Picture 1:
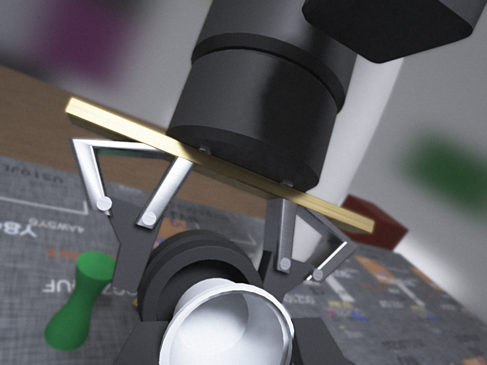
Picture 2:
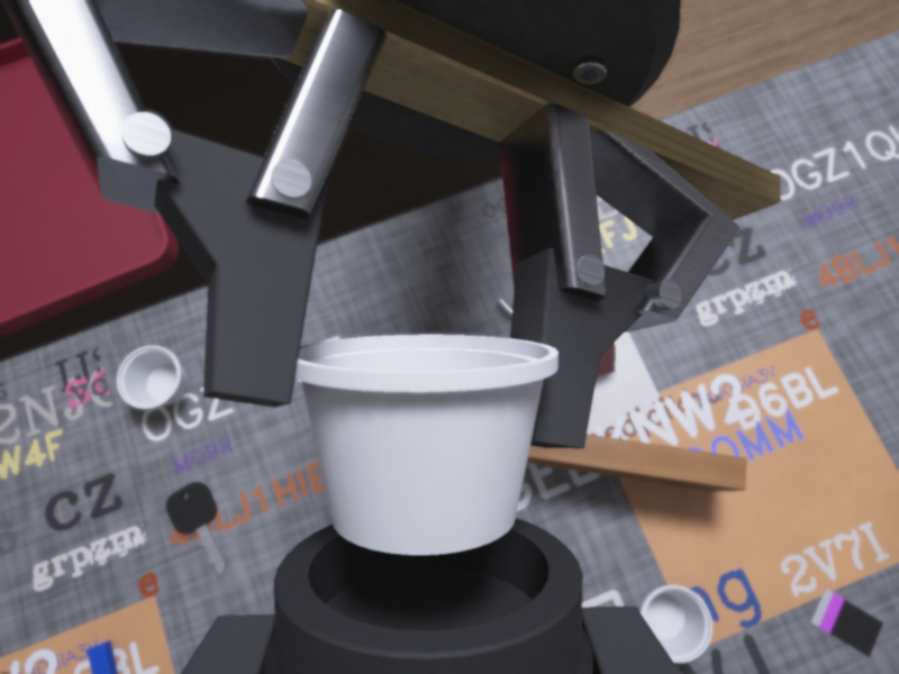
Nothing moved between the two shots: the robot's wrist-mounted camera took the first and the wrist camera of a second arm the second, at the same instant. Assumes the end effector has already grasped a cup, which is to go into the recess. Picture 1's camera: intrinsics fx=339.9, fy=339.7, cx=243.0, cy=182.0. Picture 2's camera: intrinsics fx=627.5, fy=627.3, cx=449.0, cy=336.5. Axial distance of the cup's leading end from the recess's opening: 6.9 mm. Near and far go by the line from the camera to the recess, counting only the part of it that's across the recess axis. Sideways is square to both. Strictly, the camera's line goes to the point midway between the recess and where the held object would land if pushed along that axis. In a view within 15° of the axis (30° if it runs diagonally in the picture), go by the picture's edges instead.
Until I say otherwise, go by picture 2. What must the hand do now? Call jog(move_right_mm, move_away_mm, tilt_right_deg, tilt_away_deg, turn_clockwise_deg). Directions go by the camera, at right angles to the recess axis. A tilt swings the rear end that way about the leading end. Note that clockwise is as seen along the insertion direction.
jog(0.6, 0.0, 0, 0, 0)
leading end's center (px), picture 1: (213, 317)
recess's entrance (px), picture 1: (206, 307)
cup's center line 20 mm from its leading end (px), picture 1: (229, 351)
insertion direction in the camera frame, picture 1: [-0.29, -0.05, 0.96]
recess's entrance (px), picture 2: (429, 562)
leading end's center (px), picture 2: (424, 513)
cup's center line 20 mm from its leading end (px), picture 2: (423, 366)
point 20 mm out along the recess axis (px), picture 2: (428, 417)
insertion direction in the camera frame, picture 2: [0.00, 0.99, 0.12]
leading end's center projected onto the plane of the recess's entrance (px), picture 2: (424, 562)
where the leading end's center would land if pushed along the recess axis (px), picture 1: (208, 308)
